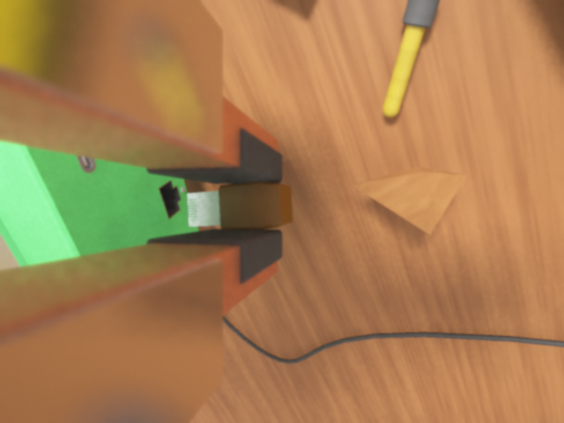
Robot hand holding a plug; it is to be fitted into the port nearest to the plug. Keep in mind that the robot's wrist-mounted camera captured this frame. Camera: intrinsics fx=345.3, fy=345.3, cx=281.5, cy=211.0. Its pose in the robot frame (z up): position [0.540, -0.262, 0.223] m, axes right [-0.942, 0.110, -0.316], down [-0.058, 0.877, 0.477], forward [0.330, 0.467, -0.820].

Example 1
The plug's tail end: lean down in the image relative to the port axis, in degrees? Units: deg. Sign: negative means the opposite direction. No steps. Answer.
-4

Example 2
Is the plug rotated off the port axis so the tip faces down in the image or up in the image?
Down

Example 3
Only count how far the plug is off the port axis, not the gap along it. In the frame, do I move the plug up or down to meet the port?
up

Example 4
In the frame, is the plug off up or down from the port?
down

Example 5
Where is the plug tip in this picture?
x=193, y=210

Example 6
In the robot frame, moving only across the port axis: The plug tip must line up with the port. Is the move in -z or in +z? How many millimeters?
0.2 mm -z

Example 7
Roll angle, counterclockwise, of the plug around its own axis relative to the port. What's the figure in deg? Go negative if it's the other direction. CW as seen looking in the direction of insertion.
-27

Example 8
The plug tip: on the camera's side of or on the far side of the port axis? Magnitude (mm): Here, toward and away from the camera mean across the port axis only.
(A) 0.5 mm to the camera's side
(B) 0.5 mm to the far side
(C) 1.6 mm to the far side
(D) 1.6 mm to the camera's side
C

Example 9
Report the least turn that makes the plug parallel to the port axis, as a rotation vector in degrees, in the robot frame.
[0, -2, -6]

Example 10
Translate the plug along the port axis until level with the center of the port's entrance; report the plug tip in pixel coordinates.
x=172, y=209

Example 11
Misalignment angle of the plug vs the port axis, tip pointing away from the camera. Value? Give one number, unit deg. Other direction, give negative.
5

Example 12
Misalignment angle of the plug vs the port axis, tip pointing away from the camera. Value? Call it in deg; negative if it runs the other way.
5

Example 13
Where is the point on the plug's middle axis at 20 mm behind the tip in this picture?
x=241, y=206

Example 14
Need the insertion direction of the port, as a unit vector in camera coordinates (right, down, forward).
[-0.94, -0.03, 0.35]

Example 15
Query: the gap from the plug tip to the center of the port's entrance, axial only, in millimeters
9.3

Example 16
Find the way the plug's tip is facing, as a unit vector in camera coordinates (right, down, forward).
[-0.90, 0.05, 0.43]

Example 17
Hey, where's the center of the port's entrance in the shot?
x=169, y=199

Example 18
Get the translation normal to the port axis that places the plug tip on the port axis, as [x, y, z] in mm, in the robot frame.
[0.1, -3.9, -0.2]
